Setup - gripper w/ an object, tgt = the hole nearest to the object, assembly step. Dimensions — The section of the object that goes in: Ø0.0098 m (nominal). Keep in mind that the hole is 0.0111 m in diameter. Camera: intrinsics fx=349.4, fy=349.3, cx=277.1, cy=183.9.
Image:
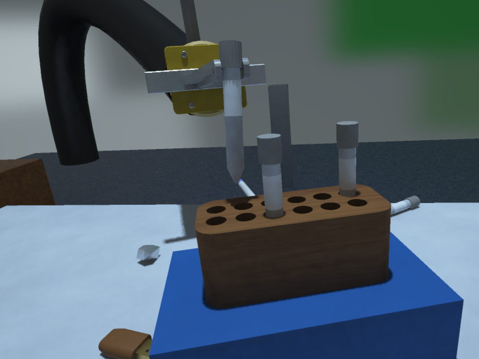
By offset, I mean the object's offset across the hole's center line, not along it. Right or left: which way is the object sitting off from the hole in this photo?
left
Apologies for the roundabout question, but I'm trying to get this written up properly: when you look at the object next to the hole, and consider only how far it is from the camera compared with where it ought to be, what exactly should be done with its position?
Move it closer to the camera
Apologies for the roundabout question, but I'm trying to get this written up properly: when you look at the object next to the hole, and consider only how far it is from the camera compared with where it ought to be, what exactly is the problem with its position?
It's too far from the camera
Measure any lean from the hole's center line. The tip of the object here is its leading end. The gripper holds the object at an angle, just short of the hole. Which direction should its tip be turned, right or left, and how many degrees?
Right, 4 degrees
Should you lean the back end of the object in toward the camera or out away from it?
toward
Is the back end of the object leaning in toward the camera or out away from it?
away
